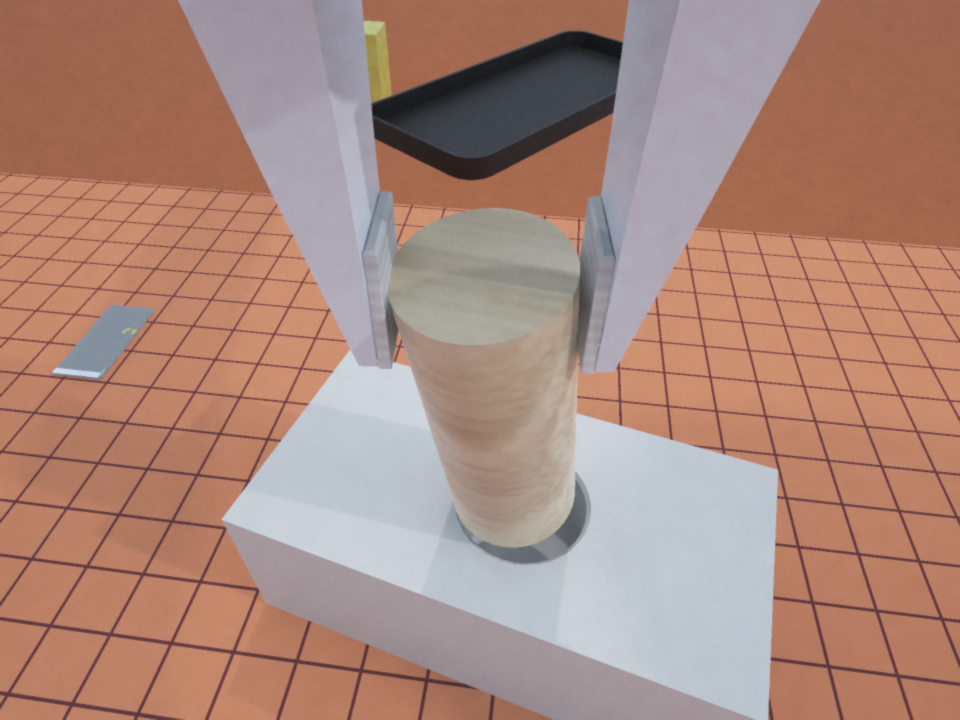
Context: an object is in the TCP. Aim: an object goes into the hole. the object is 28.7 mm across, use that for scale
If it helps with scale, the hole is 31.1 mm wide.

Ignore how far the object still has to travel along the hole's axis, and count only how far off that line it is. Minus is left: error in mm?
-2.5 mm

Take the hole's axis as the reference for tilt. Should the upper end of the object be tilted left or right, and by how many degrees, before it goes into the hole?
Right, 6 degrees

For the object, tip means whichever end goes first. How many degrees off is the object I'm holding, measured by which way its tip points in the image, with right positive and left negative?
6°

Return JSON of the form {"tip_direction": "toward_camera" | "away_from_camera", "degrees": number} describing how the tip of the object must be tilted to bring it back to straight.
{"tip_direction": "toward_camera", "degrees": 8}

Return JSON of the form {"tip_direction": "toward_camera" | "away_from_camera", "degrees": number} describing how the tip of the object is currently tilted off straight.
{"tip_direction": "away_from_camera", "degrees": 8}

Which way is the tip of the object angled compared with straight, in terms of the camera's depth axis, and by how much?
Away from the camera, 8°
